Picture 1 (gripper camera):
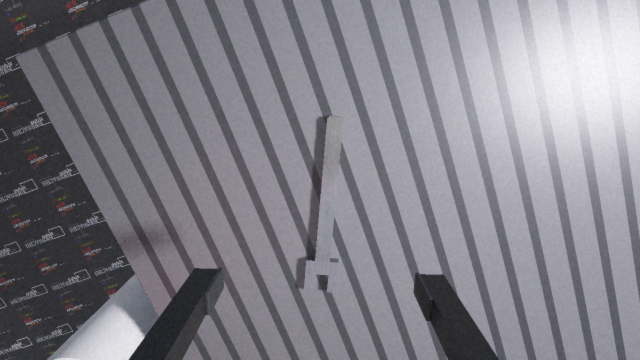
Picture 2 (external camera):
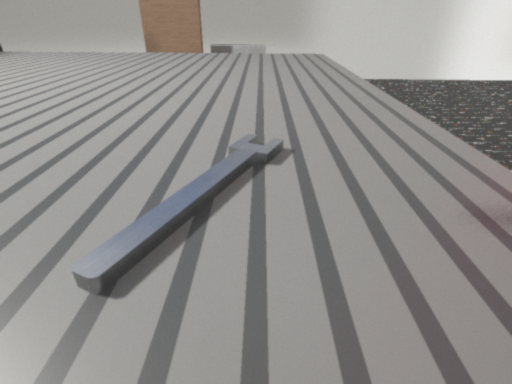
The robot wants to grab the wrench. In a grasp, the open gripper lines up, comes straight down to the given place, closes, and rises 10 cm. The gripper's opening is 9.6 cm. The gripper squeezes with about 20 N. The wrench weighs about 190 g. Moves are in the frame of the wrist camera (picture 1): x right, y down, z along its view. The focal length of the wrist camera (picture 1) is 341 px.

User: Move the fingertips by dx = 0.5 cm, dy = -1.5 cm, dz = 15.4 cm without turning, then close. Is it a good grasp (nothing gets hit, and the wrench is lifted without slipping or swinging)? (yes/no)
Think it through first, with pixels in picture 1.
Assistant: Open fingertips: [273, 216] and [374, 218]
Their height above the table: 0.5 cm
Way in: clear.
The fingers overlap it by 0.4 cm from their tips.
Width at the pads: 1.4 cm
Once gripped, the pads press on it head-on.
Weight: about 190 g
Center of mass: [326, 216], 0.1 cm horizontally from the middle of where it's gripped
The pads can hold that.
Answer: yes

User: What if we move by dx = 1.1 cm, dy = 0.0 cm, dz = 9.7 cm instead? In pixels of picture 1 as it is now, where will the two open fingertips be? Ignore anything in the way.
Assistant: [272, 242] and [394, 245]

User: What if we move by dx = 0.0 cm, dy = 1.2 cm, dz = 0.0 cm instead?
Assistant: [223, 300] and [414, 305]

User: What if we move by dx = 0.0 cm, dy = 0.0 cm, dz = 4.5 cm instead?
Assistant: [243, 256] and [394, 260]

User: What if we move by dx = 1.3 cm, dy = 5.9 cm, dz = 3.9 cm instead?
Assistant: [262, 353] and [417, 358]

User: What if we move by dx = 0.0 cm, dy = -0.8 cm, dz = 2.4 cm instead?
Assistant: [235, 250] and [402, 255]

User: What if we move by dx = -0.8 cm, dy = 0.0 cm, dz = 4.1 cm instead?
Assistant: [229, 259] and [383, 263]

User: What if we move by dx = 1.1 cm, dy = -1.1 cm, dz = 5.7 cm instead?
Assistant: [264, 236] and [407, 240]

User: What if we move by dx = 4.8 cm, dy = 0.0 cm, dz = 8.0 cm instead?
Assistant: [318, 246] and [448, 249]
